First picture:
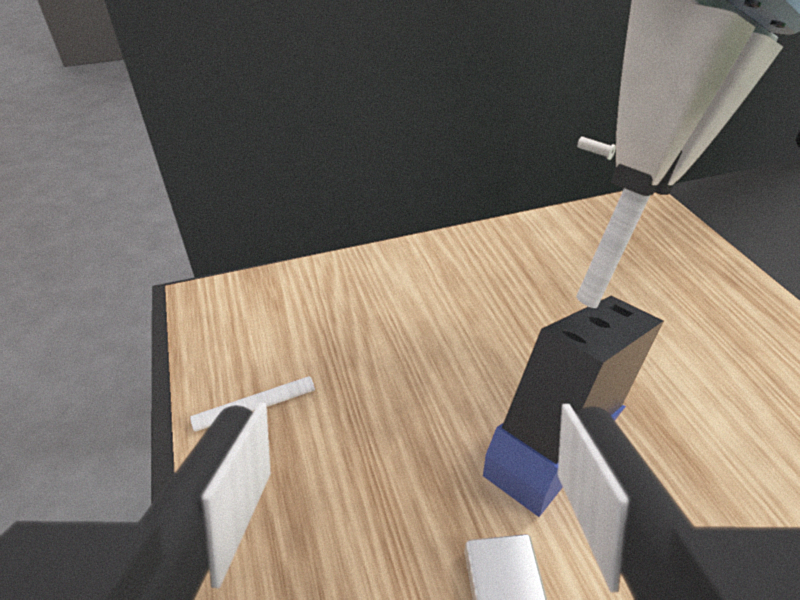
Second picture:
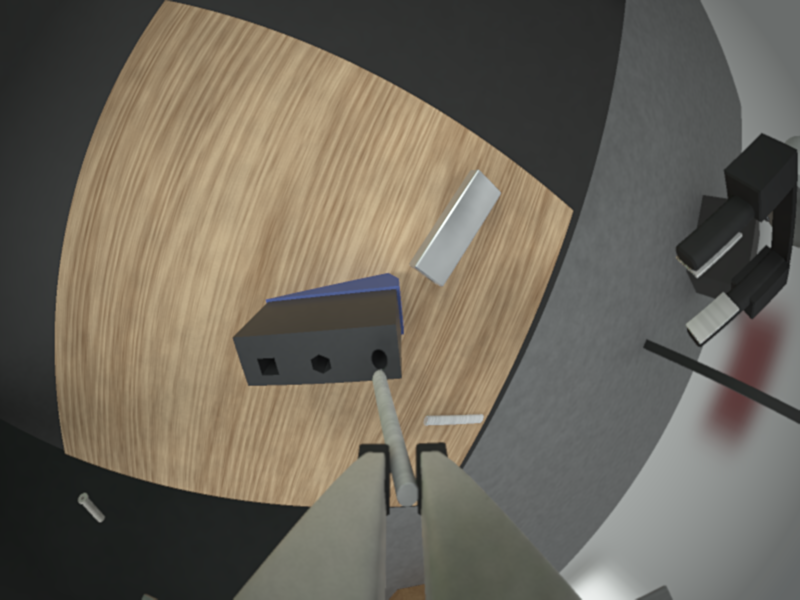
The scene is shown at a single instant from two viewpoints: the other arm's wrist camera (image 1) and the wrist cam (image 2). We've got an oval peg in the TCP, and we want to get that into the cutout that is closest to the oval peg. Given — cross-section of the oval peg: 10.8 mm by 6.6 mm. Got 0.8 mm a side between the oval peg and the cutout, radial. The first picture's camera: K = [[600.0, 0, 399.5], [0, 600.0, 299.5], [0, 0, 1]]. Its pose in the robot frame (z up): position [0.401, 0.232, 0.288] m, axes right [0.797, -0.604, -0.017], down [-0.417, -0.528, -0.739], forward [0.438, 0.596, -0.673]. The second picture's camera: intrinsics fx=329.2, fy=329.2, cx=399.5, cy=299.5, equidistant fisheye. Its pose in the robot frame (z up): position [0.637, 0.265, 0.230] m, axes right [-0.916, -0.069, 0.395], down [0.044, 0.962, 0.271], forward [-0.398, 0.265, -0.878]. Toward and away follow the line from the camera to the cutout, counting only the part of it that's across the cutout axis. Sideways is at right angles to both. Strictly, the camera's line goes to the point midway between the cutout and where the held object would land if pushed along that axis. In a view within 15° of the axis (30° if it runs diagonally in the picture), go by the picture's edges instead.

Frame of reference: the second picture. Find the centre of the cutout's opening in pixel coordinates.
(379, 360)
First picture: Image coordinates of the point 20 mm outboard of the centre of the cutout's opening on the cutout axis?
(590, 298)
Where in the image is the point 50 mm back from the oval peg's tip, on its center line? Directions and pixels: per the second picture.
(395, 447)
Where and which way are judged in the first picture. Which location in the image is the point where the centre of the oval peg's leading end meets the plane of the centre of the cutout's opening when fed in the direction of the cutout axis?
(571, 335)
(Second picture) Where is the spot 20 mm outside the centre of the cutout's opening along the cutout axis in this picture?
(377, 381)
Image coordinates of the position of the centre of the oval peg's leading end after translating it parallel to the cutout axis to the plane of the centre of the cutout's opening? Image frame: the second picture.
(381, 361)
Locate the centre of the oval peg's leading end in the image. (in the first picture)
(586, 301)
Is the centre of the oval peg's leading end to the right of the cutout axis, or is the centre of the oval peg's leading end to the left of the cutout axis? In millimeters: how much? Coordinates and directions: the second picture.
Right, 1.1 mm
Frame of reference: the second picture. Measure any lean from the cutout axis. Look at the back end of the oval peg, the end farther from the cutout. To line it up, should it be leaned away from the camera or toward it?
Away
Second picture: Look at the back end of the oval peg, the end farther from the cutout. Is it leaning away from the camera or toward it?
Toward it
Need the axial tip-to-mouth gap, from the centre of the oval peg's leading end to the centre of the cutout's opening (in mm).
18.0 mm
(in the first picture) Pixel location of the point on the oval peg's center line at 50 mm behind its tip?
(631, 203)
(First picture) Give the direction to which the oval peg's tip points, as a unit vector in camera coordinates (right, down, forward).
[-0.19, 0.80, 0.57]
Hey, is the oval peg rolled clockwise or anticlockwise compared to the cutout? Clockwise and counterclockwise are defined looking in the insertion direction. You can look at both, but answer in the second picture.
Clockwise
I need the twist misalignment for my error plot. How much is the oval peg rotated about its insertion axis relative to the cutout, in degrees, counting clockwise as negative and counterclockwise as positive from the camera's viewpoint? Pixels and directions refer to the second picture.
-4.7°
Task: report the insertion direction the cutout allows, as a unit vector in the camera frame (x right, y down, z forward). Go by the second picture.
[-0.01, -0.33, 0.94]
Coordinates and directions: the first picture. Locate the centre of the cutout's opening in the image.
(574, 336)
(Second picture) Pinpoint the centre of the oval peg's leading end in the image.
(379, 380)
